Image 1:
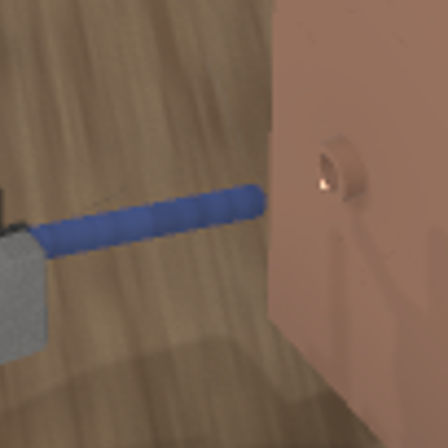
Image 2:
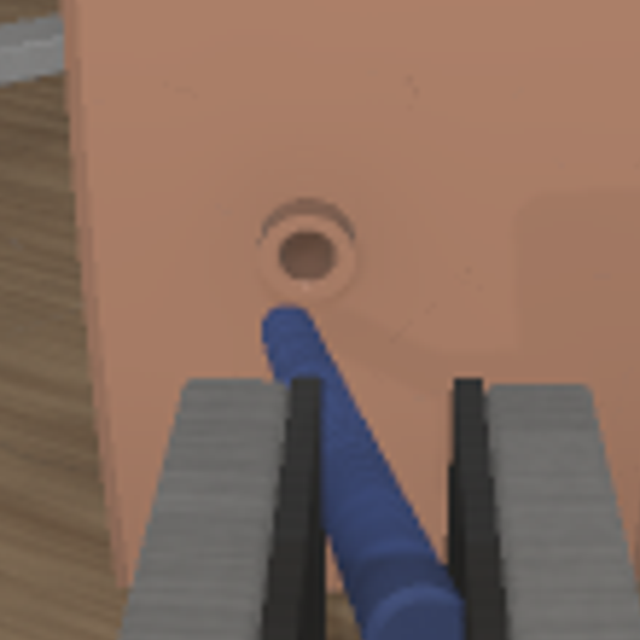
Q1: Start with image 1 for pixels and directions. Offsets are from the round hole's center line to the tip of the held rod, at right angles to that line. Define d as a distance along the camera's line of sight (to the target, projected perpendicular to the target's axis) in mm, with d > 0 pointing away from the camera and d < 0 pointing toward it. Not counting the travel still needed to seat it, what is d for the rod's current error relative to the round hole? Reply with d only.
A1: 2
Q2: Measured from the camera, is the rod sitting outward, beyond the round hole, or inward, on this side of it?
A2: Outward
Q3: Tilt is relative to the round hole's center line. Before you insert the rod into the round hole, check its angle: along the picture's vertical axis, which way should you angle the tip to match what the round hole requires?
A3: Up
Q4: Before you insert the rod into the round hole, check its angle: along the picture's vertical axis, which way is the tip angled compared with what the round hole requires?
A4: Down
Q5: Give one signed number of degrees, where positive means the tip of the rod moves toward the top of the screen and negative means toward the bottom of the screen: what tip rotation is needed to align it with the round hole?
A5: 7
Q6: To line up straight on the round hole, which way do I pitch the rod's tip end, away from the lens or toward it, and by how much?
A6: Toward the lens, 18°
